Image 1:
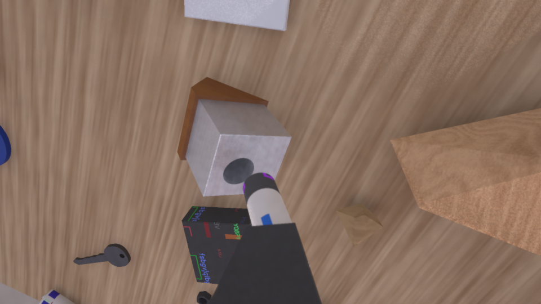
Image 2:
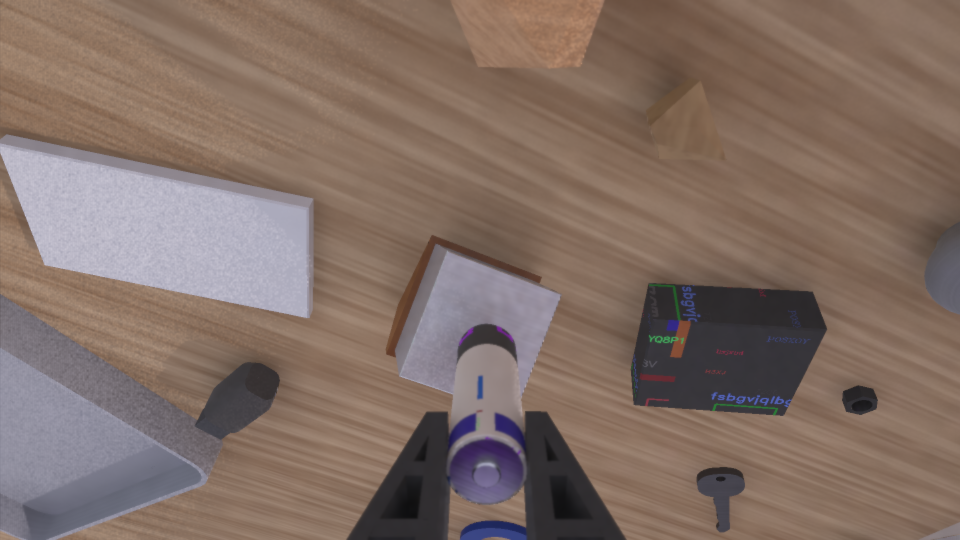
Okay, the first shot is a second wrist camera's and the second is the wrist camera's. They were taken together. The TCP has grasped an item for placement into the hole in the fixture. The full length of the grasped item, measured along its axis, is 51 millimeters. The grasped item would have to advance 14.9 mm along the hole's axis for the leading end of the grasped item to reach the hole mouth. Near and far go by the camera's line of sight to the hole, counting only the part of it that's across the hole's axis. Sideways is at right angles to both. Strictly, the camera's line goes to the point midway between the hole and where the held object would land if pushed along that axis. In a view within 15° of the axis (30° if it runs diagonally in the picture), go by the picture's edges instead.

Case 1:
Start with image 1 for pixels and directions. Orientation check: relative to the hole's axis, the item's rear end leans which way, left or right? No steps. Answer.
Left
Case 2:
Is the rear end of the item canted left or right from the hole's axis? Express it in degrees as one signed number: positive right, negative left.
-8
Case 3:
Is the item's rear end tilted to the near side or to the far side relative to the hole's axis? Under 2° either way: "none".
Near side
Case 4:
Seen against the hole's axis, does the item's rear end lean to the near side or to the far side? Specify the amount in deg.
Near side, 14°
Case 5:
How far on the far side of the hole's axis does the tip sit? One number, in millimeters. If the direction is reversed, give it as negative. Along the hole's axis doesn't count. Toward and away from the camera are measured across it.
-0.9
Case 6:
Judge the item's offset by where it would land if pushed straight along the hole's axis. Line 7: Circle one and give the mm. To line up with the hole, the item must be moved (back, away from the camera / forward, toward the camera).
Back, away from the camera, 0.9 mm
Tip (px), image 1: [259, 186]
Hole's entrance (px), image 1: [238, 171]
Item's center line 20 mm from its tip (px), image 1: [268, 215]
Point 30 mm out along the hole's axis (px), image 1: [265, 216]
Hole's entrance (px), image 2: [485, 351]
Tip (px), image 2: [487, 350]
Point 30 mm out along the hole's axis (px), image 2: [508, 380]
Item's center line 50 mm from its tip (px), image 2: [486, 471]
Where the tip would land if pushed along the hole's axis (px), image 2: [477, 338]
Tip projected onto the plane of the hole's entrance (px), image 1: [246, 165]
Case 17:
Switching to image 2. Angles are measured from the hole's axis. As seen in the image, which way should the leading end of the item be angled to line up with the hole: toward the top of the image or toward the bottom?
bottom
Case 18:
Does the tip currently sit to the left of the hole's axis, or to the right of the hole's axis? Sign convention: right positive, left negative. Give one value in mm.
-2.2
